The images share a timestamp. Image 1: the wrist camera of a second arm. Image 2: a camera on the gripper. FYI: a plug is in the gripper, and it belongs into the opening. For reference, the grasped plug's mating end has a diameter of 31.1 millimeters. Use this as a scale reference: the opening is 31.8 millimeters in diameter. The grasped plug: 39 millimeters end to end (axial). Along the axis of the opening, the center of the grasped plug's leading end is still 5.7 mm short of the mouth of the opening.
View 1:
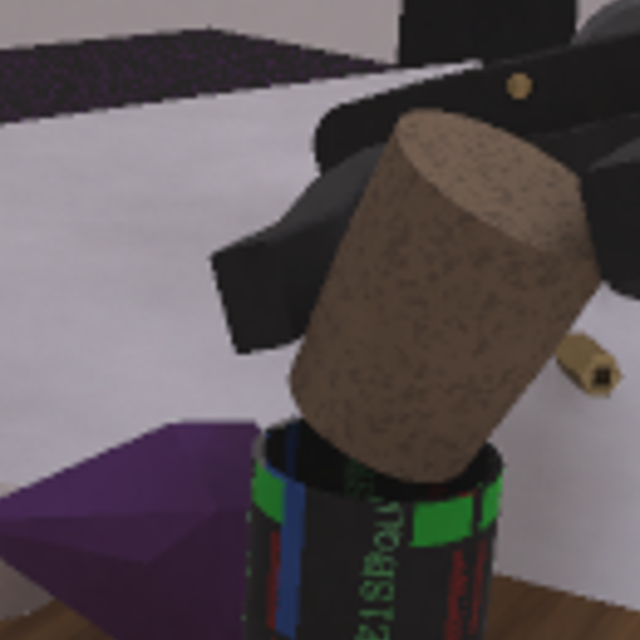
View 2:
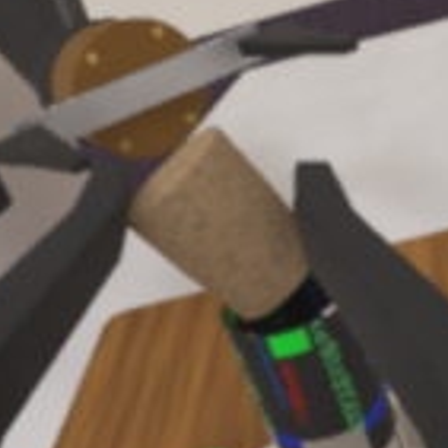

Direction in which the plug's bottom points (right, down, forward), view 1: [-0.43, 0.79, 0.44]
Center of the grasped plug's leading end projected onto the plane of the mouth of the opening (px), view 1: x=376, y=453
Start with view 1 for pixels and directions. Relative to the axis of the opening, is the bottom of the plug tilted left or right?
Left
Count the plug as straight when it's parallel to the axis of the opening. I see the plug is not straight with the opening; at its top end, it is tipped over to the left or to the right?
It is tipped to the right.
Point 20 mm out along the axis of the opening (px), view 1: x=389, y=315
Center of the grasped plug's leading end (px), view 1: x=379, y=415
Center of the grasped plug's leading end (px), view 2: x=277, y=276
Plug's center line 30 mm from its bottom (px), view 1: x=481, y=237
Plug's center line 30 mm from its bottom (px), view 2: x=194, y=197
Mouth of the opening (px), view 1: x=378, y=454
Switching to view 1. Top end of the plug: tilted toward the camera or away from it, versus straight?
Toward
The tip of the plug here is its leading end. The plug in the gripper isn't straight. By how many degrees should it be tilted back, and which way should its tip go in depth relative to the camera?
11°, tip toward the camera
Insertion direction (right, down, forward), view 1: [-0.07, 0.95, 0.29]
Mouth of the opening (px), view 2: x=283, y=295
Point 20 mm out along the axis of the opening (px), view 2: x=258, y=229
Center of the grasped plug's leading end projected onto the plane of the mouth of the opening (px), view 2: x=284, y=294
